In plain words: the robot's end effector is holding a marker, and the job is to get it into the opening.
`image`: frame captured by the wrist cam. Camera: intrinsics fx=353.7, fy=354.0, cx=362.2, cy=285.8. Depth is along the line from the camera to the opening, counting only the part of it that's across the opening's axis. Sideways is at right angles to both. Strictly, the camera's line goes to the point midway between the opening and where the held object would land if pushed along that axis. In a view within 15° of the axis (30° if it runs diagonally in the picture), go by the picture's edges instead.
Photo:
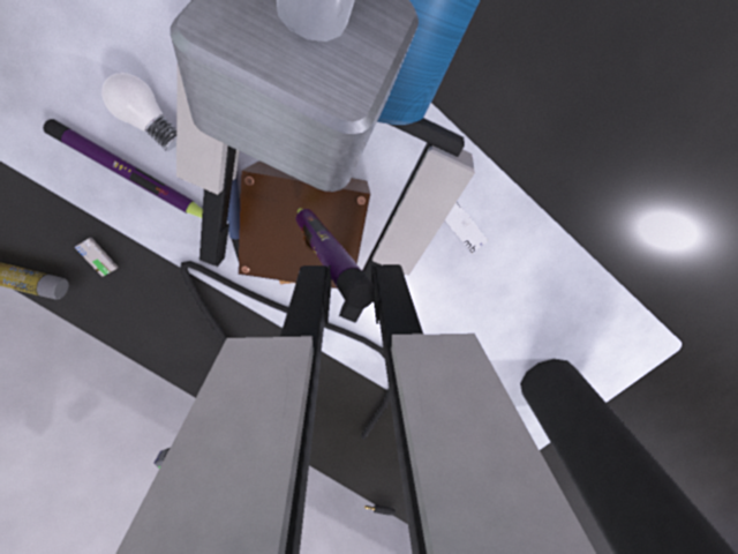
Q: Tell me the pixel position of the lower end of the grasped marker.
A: (298, 209)
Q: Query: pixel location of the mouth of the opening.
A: (313, 240)
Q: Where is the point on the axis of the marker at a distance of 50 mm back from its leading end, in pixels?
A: (315, 231)
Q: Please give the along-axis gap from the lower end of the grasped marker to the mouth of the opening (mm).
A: 7 mm
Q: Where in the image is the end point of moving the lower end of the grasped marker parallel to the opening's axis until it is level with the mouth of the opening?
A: (300, 206)
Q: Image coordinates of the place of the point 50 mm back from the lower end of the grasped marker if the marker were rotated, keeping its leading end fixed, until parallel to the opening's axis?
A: (287, 232)
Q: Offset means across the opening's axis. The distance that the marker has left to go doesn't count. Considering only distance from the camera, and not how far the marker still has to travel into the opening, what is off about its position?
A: It is too close to the camera
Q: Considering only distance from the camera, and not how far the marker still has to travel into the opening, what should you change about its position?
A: Move it farther from the camera
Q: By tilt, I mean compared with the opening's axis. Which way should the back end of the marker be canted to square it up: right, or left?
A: It should be canted left.
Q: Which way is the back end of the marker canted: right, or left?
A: It's canted right.
